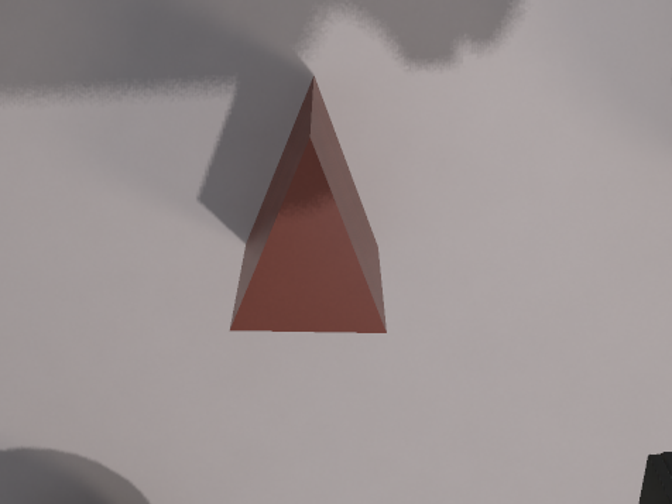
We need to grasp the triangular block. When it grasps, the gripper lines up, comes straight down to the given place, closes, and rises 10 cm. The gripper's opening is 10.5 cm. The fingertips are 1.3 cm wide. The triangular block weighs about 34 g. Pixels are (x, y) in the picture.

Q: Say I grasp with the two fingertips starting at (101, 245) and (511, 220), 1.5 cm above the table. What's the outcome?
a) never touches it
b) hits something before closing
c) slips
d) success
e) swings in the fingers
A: d
